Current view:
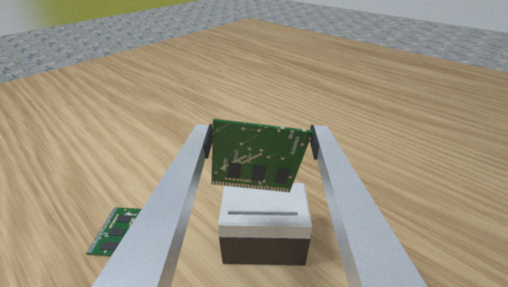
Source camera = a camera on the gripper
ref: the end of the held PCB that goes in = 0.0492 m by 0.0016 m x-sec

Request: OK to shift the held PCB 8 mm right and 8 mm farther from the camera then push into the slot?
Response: Not yet. Swing the held PCB's rear end 8° left and 9° farther from the camera, pivoting on its bottom. Then make that move, and guide it straight in.
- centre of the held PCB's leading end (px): (250, 187)
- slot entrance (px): (263, 212)
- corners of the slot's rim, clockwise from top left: (228, 210), (297, 211), (298, 215), (228, 213)
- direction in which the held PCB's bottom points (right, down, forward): [-0.13, 0.70, 0.71]
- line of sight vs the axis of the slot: 39°
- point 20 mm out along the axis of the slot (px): (263, 194)
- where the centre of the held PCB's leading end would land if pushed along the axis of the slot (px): (251, 222)
